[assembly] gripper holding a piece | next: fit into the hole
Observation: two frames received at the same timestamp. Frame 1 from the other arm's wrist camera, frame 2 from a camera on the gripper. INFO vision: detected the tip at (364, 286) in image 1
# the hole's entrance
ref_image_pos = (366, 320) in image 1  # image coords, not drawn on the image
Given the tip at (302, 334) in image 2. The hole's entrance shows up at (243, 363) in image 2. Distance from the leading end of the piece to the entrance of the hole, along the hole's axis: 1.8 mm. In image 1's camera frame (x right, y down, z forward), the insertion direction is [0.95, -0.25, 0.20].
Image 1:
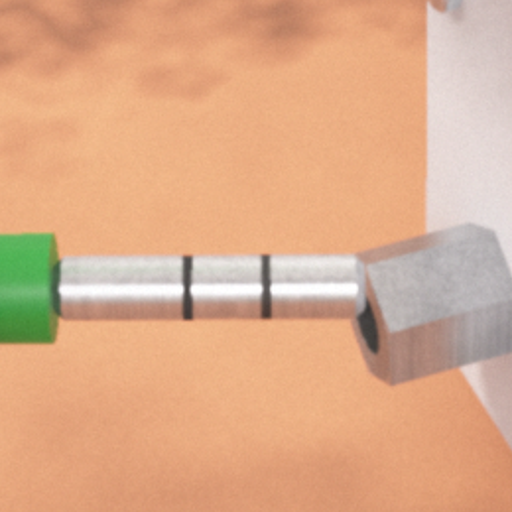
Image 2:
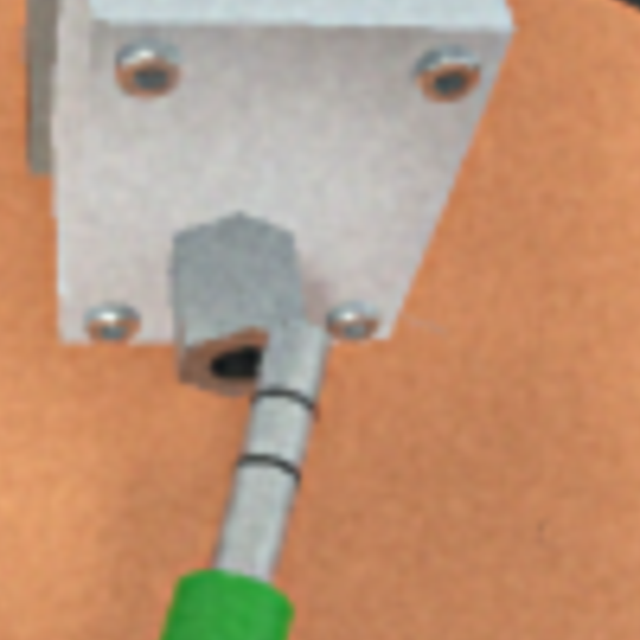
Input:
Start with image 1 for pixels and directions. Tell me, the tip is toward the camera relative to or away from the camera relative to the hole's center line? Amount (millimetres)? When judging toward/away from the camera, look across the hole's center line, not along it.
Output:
toward, 9.2 mm

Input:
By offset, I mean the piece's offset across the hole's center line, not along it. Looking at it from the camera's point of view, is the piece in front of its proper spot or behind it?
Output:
front

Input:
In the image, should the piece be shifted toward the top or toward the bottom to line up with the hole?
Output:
Toward the bottom

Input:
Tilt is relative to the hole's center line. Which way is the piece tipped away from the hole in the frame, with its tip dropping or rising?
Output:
dropping

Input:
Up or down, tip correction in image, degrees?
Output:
Up 15°

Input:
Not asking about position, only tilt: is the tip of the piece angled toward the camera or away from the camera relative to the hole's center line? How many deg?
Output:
toward, 12°

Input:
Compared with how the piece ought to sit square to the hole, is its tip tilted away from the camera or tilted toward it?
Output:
Toward it

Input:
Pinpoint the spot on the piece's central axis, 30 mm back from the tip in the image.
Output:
(54, 288)

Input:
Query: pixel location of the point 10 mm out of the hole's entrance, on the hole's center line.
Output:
(274, 346)

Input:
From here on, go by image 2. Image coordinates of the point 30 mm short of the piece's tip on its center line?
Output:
(234, 601)

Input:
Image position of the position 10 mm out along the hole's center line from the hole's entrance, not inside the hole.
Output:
(252, 450)

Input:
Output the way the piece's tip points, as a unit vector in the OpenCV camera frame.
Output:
[0.32, -0.74, 0.59]

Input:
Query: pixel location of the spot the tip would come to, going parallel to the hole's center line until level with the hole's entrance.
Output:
(299, 318)

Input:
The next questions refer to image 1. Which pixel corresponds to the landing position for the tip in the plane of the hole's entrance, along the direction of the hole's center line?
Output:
(381, 281)
